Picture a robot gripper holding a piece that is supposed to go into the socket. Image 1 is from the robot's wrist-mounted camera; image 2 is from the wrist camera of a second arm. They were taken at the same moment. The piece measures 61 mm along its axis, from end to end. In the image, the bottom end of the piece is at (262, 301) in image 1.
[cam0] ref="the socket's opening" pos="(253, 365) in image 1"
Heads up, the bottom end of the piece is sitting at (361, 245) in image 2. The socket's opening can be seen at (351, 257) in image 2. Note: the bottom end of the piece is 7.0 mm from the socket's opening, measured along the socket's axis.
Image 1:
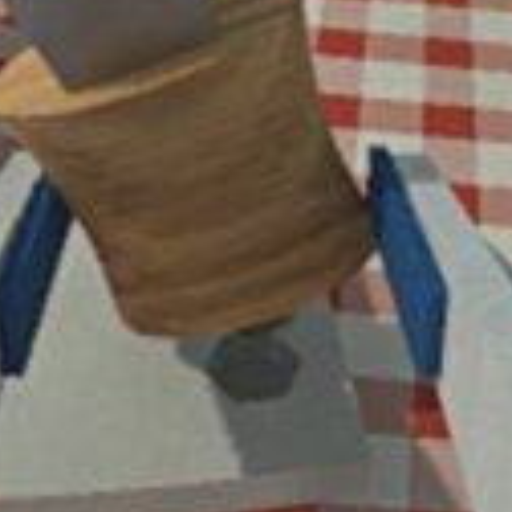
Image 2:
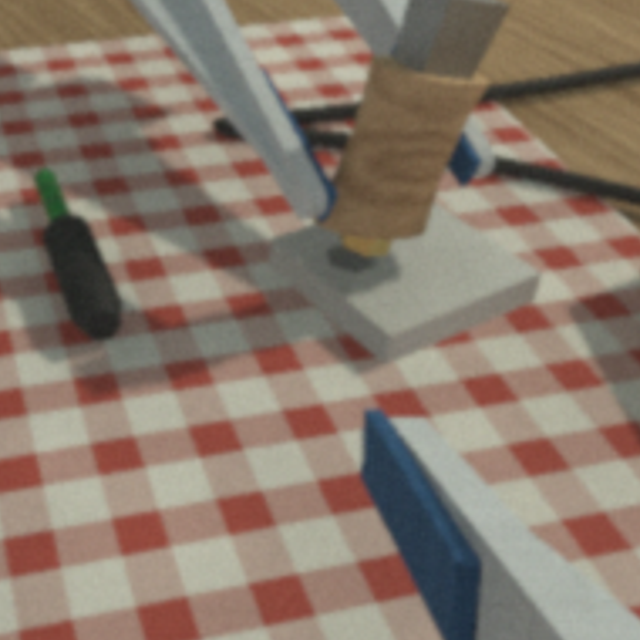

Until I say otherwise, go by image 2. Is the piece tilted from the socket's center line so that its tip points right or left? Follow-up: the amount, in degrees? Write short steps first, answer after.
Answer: Tip at (361, 245)
50 mm back along its center line: (442, 43)
If it were straight, that would be at (388, 48)
The difference has a component of 54.6 px right
At about 4.8 px/mm, that's 54.6 / 4.8 = 11.4 mm
Its top leans asin(11.4 / 50) = 13° that way, so its tip points left
Answer: 13° left
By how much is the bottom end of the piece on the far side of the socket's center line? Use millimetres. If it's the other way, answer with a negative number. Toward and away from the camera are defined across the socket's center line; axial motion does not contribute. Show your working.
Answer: Image 2: tip at (361, 245), socket at (351, 257)
Image 1: tip at (262, 301), socket at (253, 365)
Let g be the gap along the axis, d the offset away from image 2's camera, and s the offset to the right in image 2
s ≈ 2.0 mm
In image 2 it looks 3.2 mm out along the axis: 0.83 g + 0.56 d = 3.2
In image 1 it looks 8.3 mm out along the axis: 0.61 g - 0.66 d + 0.43 s = 8.3
Solving: g = 7.1 mm, d = -4.7 mm
Answer: -4.7
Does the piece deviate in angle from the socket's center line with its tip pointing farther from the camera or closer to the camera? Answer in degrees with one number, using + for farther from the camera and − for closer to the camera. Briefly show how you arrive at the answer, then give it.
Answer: If it were straight, the piece would be seen about 56° from end-on
It's seen about 70° from end-on
Its top leans 70 - 56 = 14° farther from the camera, so its tip points closer to the camera
Answer: -14
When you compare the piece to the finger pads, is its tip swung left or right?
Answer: Left
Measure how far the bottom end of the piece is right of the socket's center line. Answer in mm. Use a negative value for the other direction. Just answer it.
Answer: +2.0
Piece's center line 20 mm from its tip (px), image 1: (213, 198)
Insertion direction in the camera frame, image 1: [-0.01, 0.84, 0.55]
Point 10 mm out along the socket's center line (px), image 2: (356, 223)
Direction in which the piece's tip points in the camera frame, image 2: [-0.26, 0.87, 0.42]
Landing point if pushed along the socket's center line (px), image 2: (358, 269)
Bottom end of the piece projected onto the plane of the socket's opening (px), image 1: (261, 336)
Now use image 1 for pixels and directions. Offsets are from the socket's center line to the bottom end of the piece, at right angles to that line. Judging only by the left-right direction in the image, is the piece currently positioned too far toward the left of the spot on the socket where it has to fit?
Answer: No
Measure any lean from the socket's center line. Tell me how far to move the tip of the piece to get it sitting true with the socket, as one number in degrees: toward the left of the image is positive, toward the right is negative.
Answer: 18°
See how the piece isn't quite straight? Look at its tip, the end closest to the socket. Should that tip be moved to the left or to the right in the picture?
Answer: Left
